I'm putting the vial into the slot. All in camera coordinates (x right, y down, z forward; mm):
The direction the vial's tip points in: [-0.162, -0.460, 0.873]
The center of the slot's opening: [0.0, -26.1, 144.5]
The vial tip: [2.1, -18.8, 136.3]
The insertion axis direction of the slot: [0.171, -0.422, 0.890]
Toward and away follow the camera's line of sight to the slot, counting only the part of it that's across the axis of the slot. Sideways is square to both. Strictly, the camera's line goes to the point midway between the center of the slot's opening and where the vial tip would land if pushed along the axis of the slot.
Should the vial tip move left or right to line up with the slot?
left
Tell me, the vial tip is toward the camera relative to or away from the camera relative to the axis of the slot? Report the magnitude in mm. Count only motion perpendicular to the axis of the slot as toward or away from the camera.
away, 0.8 mm
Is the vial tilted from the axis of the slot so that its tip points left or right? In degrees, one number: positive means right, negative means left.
-18
